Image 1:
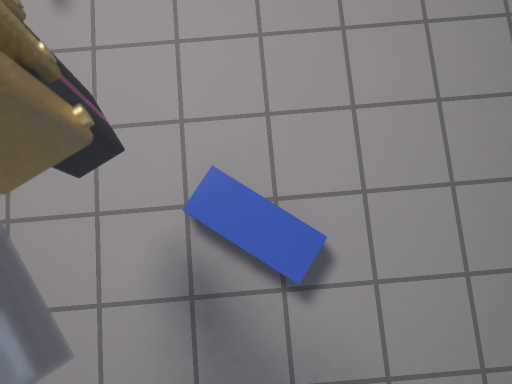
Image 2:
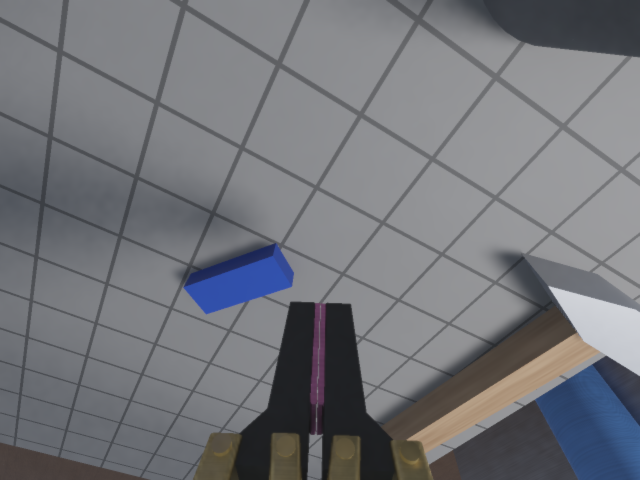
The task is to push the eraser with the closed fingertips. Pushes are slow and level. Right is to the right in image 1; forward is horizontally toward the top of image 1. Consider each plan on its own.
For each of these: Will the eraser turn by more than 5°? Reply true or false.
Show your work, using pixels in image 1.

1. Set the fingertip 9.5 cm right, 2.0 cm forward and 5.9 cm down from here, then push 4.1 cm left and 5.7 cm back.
Center of mass: (254, 224)
Path: (350, 130) to (258, 257)
Looking along the push, its line passes 0.9 cm left of the center of mass.
Pushing on the left turns it clockwise.
Answer: true

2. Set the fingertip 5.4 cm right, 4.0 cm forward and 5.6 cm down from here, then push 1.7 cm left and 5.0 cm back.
Center of mass: (254, 224)
Path: (257, 86) to (219, 196)
Looking along the push, its line passes 1.8 cm right of the center of mass.
Pushing on the right turns it counterclockwise.
Answer: true

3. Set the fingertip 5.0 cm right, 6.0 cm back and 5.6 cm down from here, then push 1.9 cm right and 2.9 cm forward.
Center of mass: (254, 224)
Path: (248, 315) to (292, 244)
Looking along the push, its line passes 1.8 cm right of the center of mass.
Pushing on the right turns it counterclockwise.
Answer: true
